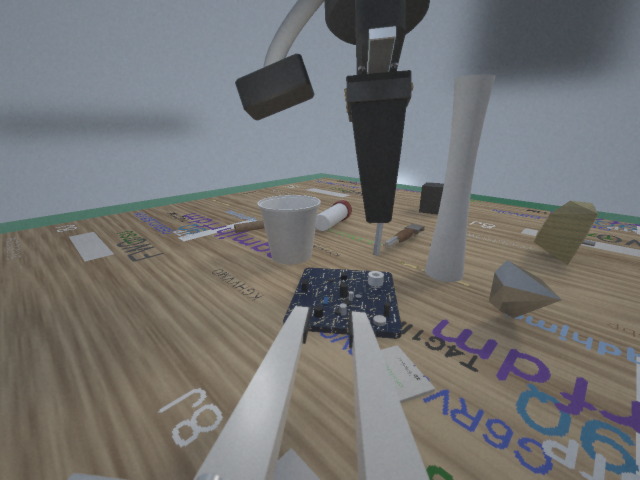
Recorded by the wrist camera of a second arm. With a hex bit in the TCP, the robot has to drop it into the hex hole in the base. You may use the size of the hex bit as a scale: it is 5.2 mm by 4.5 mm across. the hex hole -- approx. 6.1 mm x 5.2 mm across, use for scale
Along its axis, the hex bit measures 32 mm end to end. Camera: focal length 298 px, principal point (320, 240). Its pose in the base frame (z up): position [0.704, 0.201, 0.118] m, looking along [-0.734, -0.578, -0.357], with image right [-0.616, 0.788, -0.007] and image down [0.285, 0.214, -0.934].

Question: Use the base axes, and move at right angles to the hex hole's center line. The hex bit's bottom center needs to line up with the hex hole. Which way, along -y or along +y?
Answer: +y
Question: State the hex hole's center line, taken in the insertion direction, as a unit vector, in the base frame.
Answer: [0.00, 0.00, -1.00]
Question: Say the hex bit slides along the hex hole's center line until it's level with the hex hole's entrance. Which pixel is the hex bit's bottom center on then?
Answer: (374, 273)
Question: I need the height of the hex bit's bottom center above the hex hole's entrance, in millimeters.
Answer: 15.4 mm
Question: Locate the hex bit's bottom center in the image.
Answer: (375, 255)
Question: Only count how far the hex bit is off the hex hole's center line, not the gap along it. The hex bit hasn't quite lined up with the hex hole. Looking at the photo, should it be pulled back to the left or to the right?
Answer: It should be pulled back to the right.
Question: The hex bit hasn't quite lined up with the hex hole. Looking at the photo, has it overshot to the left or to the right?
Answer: It has overshot to the left.
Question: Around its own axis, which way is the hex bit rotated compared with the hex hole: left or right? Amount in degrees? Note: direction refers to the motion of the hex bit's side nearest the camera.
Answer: Unclear from this view: somewhere between 15 degrees left and 50 degrees right. I'd look again from closer, or from another side.
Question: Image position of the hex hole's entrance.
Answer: (376, 274)
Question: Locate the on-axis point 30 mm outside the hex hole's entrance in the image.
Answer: (378, 237)
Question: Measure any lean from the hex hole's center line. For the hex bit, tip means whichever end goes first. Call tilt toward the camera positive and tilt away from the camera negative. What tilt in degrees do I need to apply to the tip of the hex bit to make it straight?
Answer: -16°
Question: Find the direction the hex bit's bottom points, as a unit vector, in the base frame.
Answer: [0.27, 0.06, -0.96]
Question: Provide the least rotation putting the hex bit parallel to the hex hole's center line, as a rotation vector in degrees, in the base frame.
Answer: [-3, 16, 0]
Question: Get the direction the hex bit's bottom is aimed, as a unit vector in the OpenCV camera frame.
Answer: [-0.11, 0.99, 0.11]
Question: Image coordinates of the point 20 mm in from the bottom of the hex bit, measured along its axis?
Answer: (379, 228)
